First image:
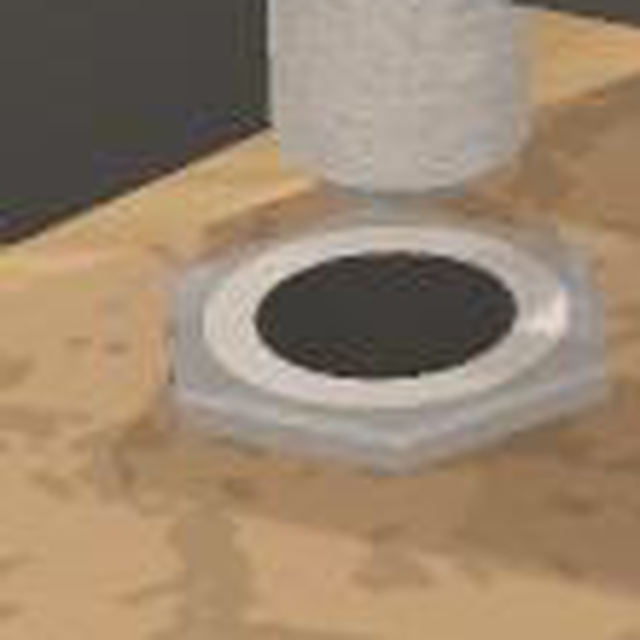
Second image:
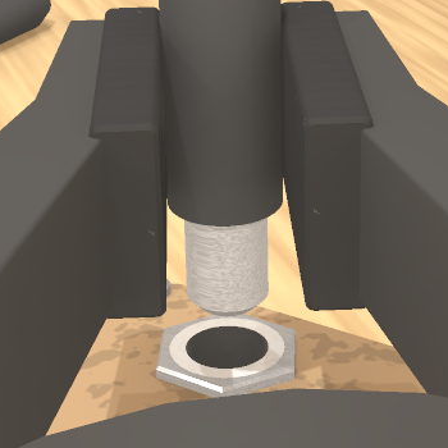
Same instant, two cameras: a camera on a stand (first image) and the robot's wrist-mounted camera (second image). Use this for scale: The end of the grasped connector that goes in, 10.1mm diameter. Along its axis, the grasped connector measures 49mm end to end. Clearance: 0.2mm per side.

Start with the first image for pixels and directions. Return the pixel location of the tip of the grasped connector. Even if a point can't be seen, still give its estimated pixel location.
(402, 161)
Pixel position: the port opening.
(385, 315)
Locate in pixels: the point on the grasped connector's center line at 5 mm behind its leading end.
(398, 48)
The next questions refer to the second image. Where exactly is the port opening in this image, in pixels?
(227, 347)
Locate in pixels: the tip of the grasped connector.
(227, 301)
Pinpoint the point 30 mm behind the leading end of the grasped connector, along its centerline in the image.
(221, 75)
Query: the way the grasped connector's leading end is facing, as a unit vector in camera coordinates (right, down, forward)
[0.03, 0.93, 0.37]
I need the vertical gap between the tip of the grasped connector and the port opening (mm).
7 mm
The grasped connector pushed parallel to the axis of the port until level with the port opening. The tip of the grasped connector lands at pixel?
(229, 351)
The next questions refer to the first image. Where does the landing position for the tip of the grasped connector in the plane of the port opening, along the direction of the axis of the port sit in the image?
(411, 316)
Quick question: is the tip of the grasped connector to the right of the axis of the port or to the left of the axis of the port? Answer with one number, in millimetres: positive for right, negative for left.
+1
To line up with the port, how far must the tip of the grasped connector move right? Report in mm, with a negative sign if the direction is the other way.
-1
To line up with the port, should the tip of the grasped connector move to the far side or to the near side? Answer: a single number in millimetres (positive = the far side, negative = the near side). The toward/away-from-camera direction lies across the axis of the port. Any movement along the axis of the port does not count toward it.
0
